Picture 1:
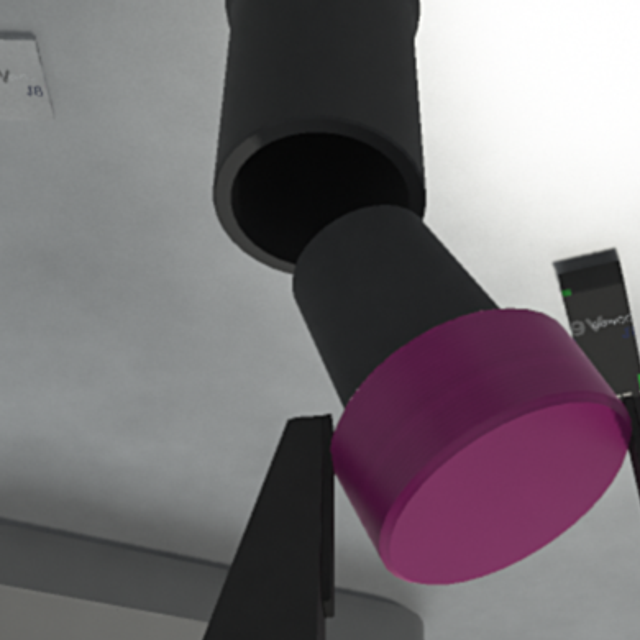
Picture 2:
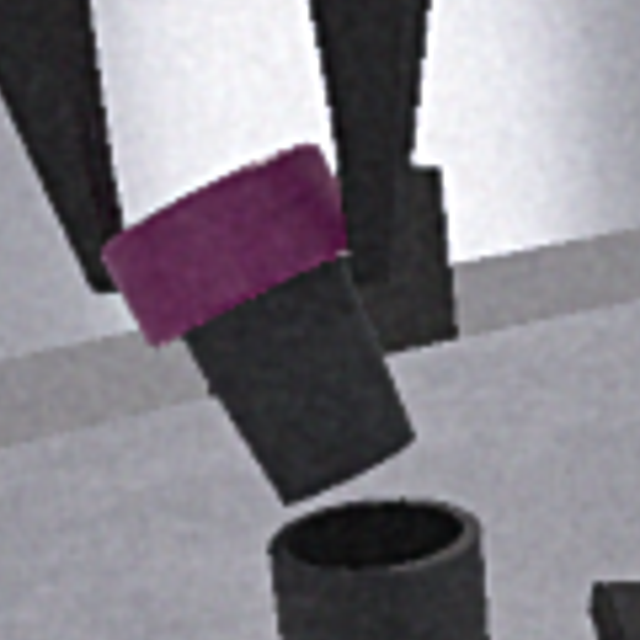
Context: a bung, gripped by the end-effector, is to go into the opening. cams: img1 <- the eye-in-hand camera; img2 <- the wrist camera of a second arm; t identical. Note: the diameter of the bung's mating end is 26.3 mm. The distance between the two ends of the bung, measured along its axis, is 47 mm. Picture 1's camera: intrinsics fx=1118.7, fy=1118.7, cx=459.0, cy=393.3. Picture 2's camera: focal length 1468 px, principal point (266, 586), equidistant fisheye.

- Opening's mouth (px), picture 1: (320, 204)
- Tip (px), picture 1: (362, 266)
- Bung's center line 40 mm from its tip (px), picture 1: (488, 460)
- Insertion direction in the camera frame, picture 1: [-0.07, -0.77, 0.63]
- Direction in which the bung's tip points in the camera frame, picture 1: [-0.46, -0.70, 0.55]
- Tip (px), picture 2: (349, 470)
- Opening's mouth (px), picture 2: (374, 534)
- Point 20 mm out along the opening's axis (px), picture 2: (360, 404)
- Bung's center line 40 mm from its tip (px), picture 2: (228, 234)
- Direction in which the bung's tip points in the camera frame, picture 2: [0.46, 0.88, 0.16]
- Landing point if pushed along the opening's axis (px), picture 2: (354, 517)
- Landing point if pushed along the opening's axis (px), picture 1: (361, 232)
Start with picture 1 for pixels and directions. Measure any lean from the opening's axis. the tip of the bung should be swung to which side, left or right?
right
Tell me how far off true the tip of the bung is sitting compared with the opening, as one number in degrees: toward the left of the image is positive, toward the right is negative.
23.5°
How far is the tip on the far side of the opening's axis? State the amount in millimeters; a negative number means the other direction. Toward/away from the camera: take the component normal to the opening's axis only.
+5
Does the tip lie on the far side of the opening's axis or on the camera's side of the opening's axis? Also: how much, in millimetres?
Far side, 5 mm
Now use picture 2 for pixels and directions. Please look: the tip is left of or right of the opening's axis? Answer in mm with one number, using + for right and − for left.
-3
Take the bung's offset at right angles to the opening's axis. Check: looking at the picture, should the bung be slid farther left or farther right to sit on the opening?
Farther right
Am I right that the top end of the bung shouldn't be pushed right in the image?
No
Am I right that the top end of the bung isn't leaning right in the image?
Yes
